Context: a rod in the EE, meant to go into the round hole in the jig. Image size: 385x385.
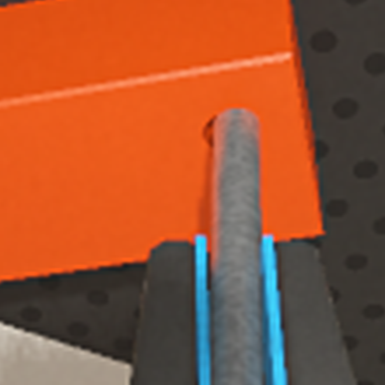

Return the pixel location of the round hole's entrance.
[226, 134]

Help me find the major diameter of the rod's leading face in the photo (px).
47 px

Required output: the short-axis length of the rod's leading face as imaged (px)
36 px

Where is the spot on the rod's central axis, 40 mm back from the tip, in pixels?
[235, 349]

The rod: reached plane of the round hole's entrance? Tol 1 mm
no

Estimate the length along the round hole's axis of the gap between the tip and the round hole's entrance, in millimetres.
3.9 mm

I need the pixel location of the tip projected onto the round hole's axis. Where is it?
[227, 151]

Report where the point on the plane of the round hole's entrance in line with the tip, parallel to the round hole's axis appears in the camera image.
[236, 109]

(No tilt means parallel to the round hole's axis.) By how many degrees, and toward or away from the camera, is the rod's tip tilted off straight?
2 degrees, toward the camera.

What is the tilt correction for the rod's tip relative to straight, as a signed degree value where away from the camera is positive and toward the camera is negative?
+2°

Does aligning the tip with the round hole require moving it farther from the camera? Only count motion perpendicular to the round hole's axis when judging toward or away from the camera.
yes

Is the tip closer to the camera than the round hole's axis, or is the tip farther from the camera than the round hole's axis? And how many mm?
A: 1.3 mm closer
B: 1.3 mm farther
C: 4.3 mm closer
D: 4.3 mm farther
C

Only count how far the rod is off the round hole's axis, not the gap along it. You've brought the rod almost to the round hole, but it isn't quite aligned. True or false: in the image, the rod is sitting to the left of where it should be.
False

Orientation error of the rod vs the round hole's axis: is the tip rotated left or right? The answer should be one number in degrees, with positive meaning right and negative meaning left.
2

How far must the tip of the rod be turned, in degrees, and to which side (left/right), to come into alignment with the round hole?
2 degrees, left
